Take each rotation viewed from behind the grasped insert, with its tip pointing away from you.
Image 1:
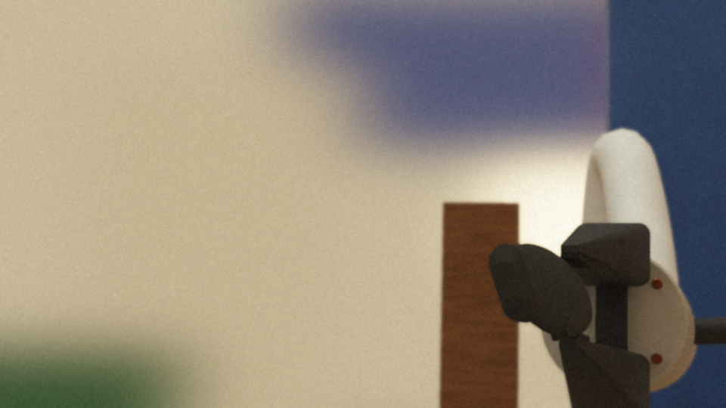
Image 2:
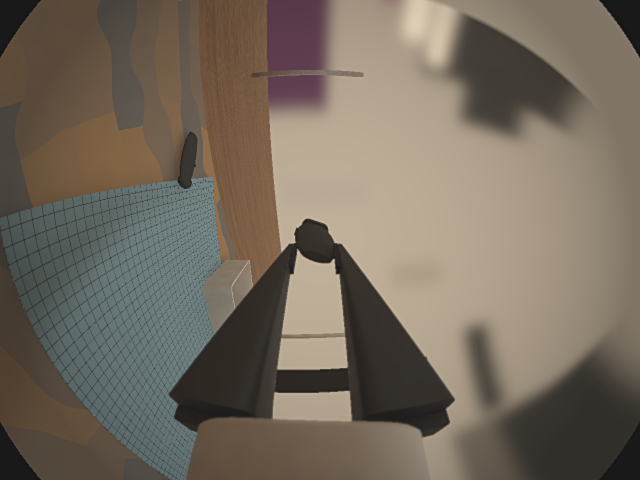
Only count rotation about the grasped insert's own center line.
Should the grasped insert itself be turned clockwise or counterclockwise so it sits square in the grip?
counterclockwise
